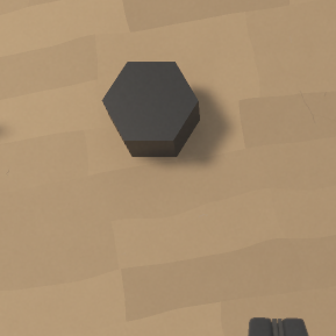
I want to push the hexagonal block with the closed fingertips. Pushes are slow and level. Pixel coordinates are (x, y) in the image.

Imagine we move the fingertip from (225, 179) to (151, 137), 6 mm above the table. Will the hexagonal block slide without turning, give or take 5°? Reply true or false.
false
